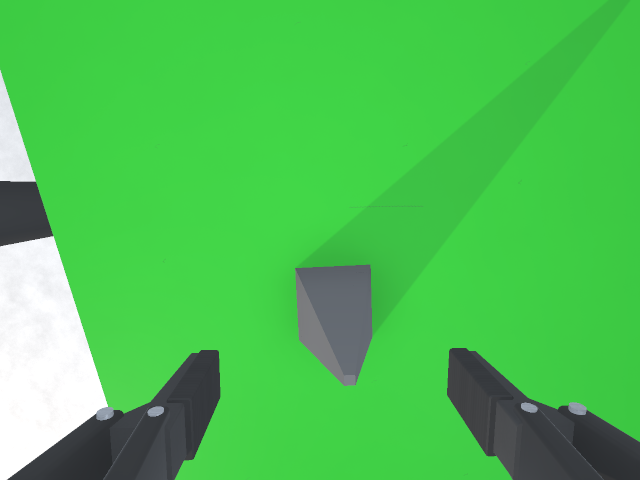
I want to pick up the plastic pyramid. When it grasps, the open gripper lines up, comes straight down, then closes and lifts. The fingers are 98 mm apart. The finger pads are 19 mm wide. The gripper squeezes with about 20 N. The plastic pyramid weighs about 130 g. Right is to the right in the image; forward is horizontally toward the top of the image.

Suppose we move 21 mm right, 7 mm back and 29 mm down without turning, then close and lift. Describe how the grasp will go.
It's held firmly, and lifts cleanly.

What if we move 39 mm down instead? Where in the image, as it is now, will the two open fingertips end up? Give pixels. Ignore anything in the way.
(237, 338) and (421, 337)

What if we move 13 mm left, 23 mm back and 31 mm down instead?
(209, 388) and (399, 387)
